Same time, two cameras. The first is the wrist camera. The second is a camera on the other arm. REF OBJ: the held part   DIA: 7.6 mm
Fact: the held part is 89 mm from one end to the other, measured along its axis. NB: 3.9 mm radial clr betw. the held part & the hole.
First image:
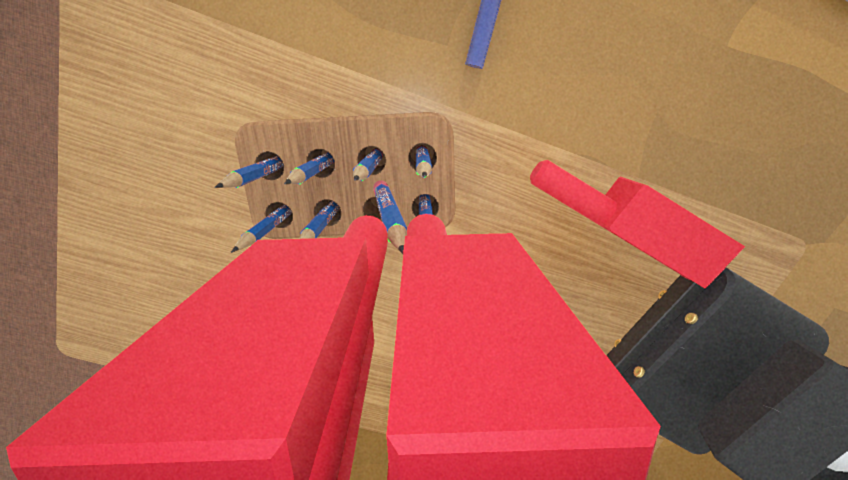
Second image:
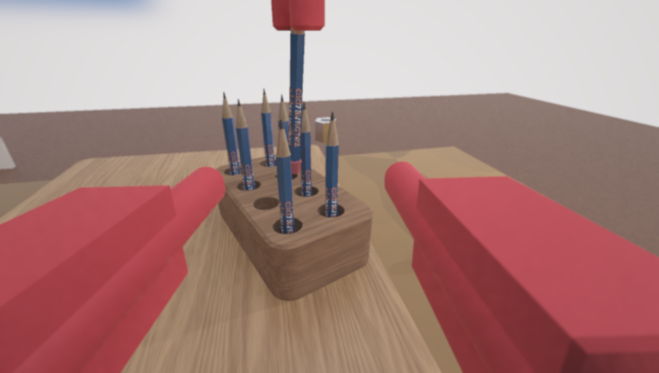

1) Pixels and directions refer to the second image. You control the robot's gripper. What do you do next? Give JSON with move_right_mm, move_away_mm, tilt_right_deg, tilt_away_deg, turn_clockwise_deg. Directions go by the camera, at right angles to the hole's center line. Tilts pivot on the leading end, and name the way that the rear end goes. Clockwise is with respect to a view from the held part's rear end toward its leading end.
{"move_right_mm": -17.4, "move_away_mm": -1.5, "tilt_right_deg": -3, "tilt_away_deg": 9, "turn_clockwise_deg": 0}
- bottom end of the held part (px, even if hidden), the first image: x=380, y=187
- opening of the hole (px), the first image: x=376, y=210
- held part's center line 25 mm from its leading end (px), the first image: x=384, y=199
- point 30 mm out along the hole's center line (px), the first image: x=370, y=226
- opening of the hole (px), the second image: x=266, y=202
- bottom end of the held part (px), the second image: x=293, y=171
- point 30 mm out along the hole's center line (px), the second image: x=261, y=155
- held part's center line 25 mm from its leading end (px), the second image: x=295, y=132
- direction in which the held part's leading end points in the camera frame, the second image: [-0.09, 0.82, 0.57]
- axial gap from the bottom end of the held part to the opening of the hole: 18.3 mm
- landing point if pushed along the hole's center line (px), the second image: x=295, y=199
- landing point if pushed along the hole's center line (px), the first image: x=383, y=180
